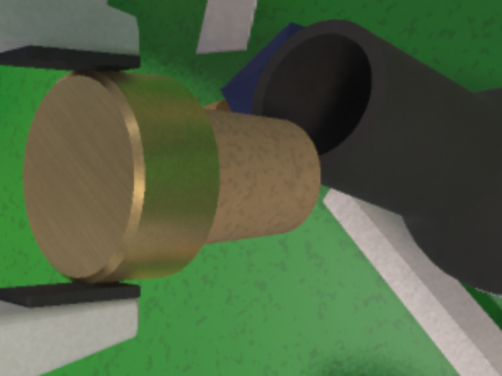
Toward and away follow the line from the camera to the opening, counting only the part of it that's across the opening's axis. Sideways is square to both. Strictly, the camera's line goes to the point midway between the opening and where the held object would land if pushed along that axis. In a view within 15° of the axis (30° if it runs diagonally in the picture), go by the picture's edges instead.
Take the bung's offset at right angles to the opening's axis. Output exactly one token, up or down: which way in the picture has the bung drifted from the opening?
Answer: down
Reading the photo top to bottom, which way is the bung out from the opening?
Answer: Toward the bottom
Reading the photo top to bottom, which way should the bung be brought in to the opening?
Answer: Toward the top
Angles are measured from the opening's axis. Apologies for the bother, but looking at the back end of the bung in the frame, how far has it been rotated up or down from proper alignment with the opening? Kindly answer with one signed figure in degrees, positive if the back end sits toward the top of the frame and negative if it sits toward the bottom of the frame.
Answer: -14°
